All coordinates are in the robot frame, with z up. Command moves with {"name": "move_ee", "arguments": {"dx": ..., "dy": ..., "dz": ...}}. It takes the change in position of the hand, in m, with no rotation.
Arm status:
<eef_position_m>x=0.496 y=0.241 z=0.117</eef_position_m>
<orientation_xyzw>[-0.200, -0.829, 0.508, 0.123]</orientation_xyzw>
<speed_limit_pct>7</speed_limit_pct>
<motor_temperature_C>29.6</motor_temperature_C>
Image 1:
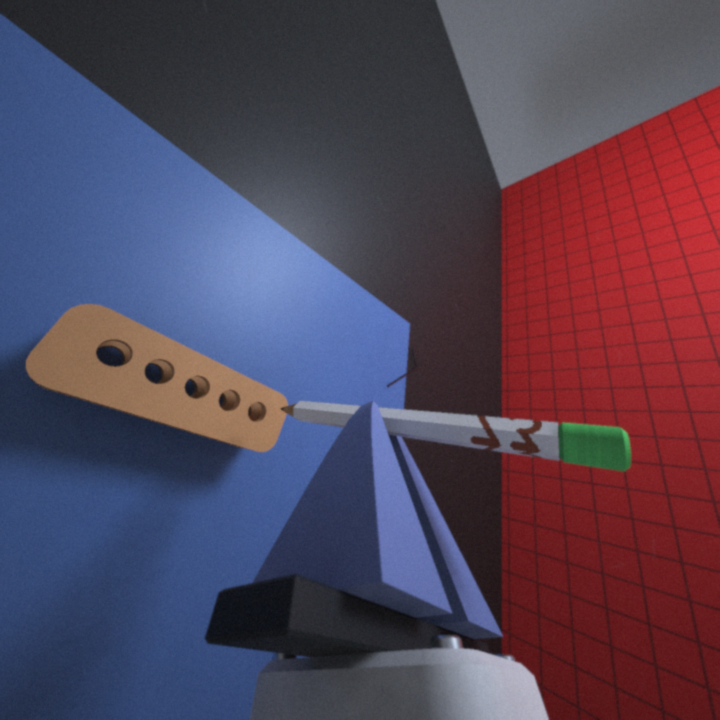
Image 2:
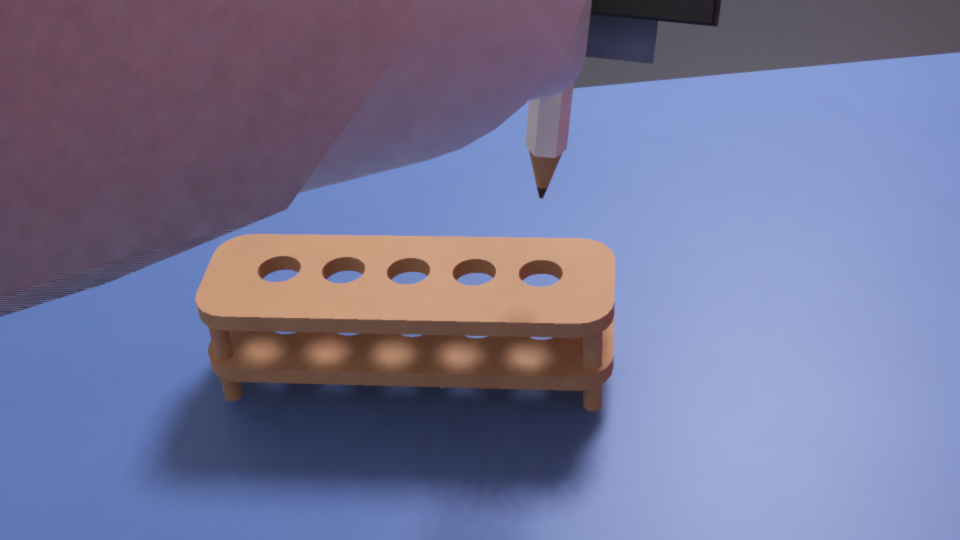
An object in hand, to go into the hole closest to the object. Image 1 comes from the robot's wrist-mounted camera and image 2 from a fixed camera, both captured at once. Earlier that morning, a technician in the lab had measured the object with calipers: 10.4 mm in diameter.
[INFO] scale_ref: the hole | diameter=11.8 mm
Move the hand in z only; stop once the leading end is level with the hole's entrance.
{"name": "move_ee", "arguments": {"dx": 0.000, "dy": 0.000, "dz": -0.023}}
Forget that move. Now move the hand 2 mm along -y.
{"name": "move_ee", "arguments": {"dx": 0.000, "dy": -0.002, "dz": 0.000}}
